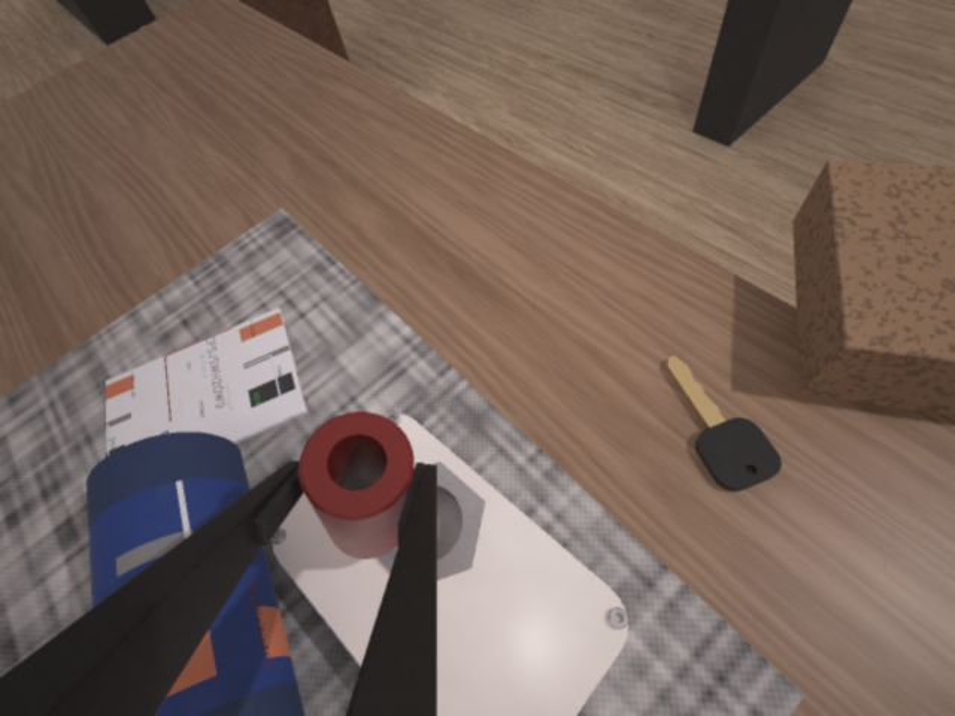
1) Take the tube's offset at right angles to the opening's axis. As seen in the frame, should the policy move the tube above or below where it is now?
Above
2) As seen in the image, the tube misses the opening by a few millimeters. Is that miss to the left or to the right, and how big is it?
To the left, 14.6 mm
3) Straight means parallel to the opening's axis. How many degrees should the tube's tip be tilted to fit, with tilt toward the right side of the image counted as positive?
16°
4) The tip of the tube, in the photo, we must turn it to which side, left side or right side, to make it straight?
right
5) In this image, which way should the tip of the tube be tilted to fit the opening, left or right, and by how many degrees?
Right, 16 degrees
